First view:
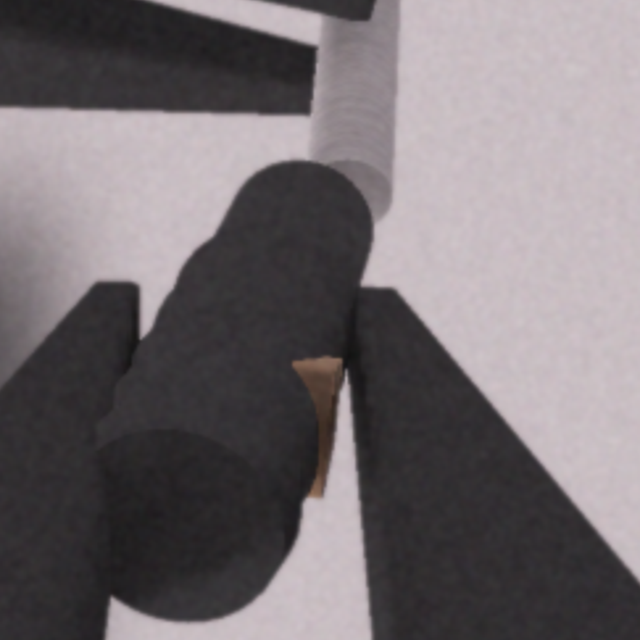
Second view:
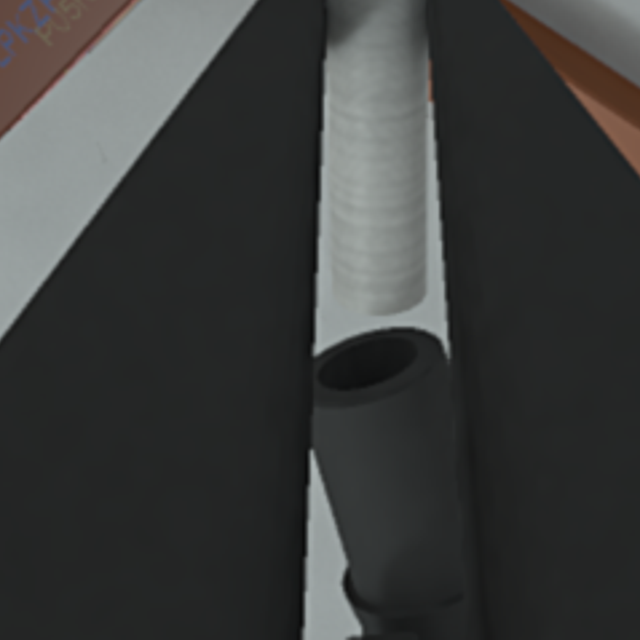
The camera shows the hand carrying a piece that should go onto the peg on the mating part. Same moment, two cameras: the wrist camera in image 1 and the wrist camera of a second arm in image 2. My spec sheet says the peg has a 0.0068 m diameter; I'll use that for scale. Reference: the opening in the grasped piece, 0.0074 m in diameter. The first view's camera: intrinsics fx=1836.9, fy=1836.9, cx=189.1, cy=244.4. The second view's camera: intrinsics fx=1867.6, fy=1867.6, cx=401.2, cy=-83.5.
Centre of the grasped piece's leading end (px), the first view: (301,227)
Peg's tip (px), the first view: (347,196)
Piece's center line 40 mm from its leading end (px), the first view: (190,489)
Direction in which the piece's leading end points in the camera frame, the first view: [0.21, -0.37, 0.91]
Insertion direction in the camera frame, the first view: [0.11, -0.62, 0.77]
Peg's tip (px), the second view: (379,288)
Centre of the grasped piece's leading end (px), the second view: (367,363)
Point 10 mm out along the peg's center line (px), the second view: (380,405)
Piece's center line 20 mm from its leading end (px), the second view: (441,609)
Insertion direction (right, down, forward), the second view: [0.00, -0.93, -0.37]
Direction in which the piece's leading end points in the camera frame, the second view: [-0.26, -0.94, -0.21]
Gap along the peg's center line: 4.0 mm
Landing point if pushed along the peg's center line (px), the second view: (367,314)
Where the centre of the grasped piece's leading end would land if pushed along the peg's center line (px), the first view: (304,195)
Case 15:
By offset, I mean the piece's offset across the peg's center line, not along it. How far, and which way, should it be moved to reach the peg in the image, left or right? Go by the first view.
3.3 mm right
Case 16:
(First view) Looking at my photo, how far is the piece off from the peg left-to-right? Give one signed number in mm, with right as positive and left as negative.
-3.3 mm
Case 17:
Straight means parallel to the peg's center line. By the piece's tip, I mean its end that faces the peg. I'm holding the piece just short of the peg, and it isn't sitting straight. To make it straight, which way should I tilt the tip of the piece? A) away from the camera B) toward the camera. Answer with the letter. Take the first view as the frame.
B
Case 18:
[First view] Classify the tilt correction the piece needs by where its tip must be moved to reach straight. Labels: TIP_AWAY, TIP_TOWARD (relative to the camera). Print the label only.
TIP_TOWARD
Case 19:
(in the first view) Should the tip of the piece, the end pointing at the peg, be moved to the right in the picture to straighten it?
No
